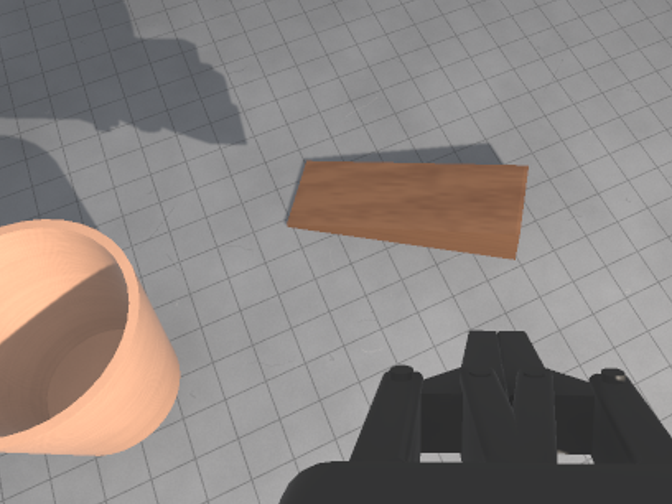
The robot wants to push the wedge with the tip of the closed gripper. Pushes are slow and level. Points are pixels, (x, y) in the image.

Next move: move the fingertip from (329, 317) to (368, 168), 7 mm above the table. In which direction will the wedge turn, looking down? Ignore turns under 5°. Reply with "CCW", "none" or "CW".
CW
